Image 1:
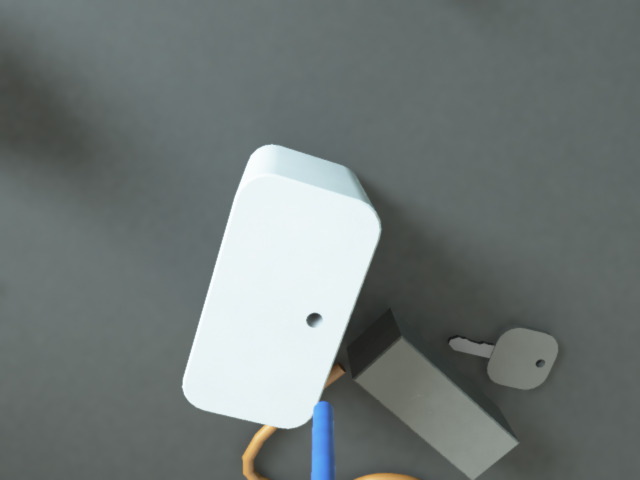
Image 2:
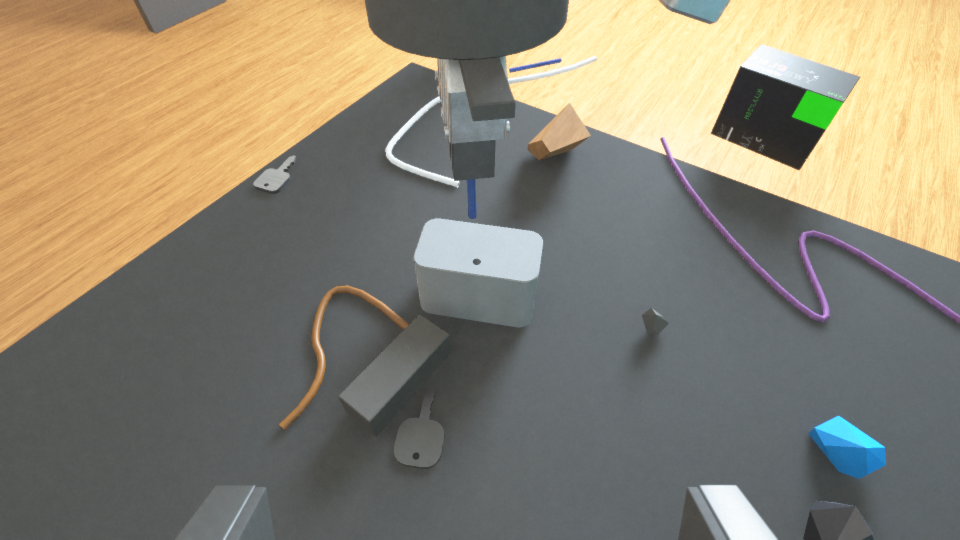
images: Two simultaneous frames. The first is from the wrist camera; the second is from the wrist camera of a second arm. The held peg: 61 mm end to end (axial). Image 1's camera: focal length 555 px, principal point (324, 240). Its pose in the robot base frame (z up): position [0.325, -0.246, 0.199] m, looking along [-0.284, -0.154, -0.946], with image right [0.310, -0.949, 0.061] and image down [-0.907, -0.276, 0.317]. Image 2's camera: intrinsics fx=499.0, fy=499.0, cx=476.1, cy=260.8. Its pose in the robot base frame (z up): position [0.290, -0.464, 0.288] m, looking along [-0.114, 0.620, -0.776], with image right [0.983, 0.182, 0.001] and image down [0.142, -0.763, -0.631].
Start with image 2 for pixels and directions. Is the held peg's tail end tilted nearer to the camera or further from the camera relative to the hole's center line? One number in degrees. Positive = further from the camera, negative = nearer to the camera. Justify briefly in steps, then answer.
If it were straight, the held peg would be seen about 44° from end-on
It's seen about 47° from end-on
Its tail end leans 47 - 44 = 3° further from the camera, so its tip points nearer to the camera
So: +3
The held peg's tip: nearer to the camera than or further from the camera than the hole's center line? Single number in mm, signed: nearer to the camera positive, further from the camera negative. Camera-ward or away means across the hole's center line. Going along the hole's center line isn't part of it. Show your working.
Image 2: tip at (472, 216), hole at (476, 261)
Image 1: tip at (323, 410), hole at (314, 320)
Let g be the gap along the axis, d the offset away from image 2's camera, and s the offset to the right in image 2
s ≈ -2.4 mm
In image 2 it looks 25.0 mm out along the axis: 0.63 g + 0.78 d = 25.0
In image 1 it looks 0.0 mm across the axis (right is positive): -0.98 d + 0.21 s = 0.0
Solving: g = 40.3 mm, d = -0.5 mm
So: +0.5
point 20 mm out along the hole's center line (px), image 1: (318, 354)
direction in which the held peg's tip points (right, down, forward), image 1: [-0.01, -0.33, 0.94]
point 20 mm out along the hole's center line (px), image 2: (476, 240)
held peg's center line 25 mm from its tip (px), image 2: (471, 180)
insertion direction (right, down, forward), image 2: [0.00, 0.63, 0.78]
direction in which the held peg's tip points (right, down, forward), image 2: [0.02, 0.67, 0.74]
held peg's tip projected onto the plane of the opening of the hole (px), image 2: (472, 262)
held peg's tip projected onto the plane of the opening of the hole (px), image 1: (315, 327)
